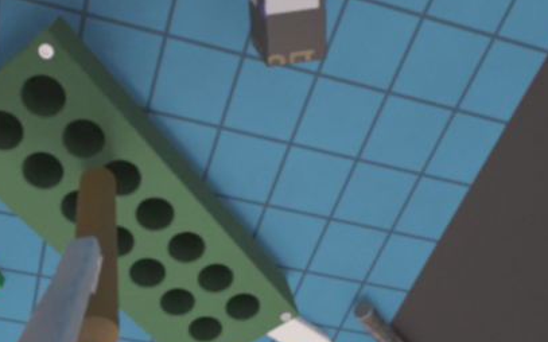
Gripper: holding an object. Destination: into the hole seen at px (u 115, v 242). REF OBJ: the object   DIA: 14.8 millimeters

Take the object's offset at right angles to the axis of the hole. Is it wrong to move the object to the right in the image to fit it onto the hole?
No

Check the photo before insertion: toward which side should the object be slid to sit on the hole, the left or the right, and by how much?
The right, 11.8 mm

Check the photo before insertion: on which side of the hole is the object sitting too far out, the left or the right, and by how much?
The left, 11.8 mm

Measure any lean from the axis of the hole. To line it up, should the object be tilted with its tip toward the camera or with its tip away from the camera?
Tilt it 2° with its tip away from the camera.

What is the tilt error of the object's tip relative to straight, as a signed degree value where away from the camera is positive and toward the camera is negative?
-2°

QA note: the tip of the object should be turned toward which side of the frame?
Right

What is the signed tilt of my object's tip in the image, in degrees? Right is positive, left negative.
-5°

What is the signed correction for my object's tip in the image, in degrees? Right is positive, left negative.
5°

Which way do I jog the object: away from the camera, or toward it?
away
